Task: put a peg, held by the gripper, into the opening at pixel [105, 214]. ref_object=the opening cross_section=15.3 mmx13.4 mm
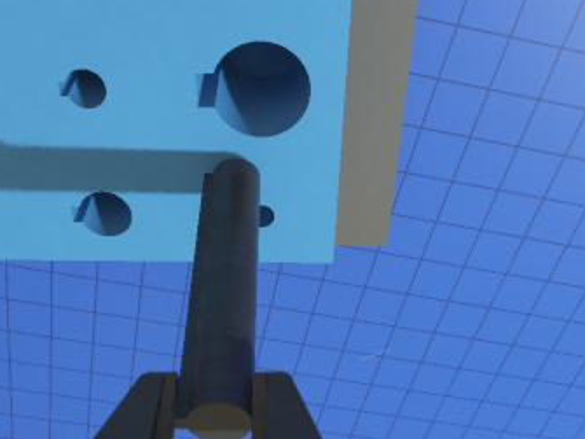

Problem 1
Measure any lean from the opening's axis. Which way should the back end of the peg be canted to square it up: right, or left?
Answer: It should be canted left.
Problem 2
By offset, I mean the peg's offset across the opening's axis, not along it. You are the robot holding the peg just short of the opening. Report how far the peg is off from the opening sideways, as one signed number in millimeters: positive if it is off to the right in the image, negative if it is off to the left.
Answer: +29.5 mm
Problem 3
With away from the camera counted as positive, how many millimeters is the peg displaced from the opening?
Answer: -20.5 mm
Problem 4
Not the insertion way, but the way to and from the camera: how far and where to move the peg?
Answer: 20.5 mm farther from the camera
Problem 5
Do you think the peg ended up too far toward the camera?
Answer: Yes
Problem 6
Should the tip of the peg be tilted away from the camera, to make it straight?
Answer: Yes
